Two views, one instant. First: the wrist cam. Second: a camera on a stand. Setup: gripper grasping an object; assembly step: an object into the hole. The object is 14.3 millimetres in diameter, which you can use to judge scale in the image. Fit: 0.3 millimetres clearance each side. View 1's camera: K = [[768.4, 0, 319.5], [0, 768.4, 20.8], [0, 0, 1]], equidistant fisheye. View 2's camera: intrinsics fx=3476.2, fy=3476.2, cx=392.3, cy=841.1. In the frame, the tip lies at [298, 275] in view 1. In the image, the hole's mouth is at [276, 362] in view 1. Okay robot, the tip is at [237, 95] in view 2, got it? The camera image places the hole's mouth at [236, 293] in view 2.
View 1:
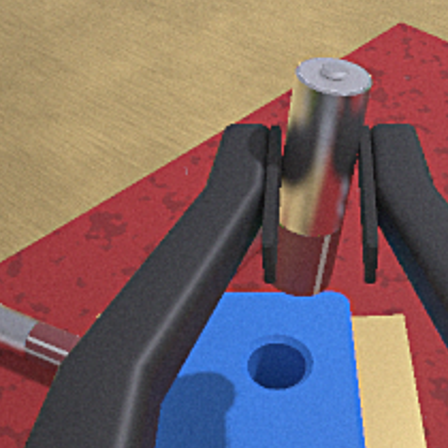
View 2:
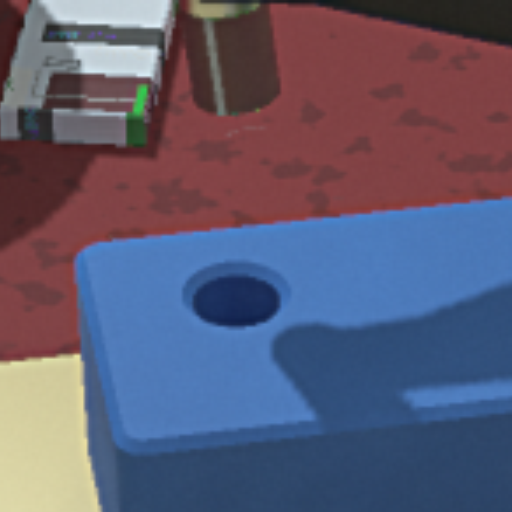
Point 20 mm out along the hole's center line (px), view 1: [276, 313]
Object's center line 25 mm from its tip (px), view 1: [314, 184]
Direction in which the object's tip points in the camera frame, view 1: [-0.15, 0.91, 0.40]
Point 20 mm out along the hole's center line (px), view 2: [233, 194]
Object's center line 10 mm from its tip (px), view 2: [228, 38]
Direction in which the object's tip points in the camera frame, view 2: [0.10, 0.76, 0.64]
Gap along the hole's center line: 35 mm
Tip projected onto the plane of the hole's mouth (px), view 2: [241, 275]
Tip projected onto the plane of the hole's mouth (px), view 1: [296, 367]
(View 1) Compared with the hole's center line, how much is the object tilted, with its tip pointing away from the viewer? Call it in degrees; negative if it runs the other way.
-5.5
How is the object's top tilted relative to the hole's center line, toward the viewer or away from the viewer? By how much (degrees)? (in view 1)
5.5 degrees away
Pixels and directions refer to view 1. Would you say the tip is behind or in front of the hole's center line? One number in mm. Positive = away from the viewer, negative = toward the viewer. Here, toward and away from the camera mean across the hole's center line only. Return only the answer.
-2
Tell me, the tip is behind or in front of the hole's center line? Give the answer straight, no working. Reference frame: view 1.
In front
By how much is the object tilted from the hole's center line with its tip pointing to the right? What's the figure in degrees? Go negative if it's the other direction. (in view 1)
-6.7
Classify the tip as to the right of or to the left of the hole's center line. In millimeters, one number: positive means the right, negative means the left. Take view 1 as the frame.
5
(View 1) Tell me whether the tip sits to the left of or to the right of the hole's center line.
Right
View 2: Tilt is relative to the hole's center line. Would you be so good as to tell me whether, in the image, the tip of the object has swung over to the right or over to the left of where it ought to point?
It has swung 6.2° over to the right.
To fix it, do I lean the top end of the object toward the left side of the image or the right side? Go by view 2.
Right side
